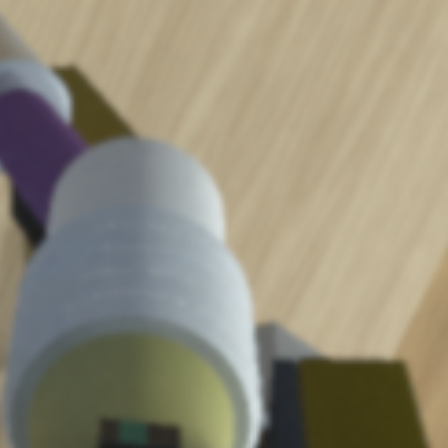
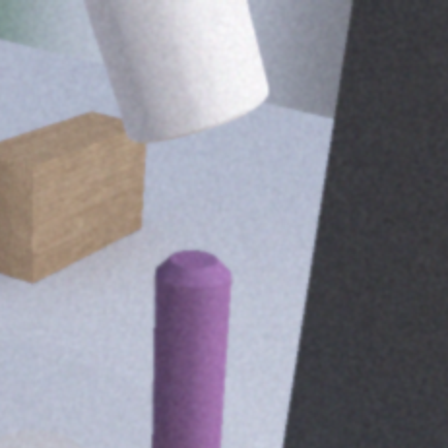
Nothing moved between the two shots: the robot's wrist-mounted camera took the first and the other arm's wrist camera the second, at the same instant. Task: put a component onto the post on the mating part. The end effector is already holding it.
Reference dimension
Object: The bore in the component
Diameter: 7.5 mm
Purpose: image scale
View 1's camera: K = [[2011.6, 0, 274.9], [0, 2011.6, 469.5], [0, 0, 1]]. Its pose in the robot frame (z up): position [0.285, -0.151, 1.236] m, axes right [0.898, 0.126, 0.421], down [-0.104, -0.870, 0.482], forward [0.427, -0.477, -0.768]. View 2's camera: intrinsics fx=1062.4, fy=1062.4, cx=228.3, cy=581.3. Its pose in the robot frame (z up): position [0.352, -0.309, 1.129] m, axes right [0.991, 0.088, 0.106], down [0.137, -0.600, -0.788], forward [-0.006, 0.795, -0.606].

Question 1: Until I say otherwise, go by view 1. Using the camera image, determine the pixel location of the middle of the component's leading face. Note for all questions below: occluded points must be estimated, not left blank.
[136, 217]
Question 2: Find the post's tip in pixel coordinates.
[94, 221]
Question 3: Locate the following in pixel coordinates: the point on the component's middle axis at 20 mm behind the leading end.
[133, 328]
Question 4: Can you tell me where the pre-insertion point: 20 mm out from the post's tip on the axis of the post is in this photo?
[177, 325]
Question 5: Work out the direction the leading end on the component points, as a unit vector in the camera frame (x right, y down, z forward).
[-0.05, -0.49, 0.87]
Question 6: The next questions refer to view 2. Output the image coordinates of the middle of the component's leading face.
[198, 116]
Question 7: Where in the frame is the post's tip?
[194, 258]
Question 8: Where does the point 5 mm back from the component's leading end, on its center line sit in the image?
[181, 57]
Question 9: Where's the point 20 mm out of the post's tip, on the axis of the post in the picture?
[204, 15]
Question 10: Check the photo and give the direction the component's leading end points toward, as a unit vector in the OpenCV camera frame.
[0.28, 0.78, 0.56]
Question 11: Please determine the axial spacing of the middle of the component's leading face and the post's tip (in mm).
11.1
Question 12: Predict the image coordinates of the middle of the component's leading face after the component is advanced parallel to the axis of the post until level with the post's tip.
[193, 239]
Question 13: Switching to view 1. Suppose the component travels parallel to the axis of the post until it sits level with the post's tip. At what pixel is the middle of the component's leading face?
[92, 164]
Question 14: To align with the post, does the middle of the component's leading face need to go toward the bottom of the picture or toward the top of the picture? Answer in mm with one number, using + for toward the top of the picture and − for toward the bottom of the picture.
-5.0
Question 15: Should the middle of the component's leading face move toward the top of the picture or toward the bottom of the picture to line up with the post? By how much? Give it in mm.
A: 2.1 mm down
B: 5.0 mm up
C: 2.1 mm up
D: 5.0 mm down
D
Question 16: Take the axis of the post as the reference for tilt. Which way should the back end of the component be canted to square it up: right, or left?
It should be canted right.
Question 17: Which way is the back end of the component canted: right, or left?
It's canted left.
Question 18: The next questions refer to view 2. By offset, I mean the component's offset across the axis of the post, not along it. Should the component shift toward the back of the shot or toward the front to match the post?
Toward the front
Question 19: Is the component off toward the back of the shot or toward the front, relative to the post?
Toward the back
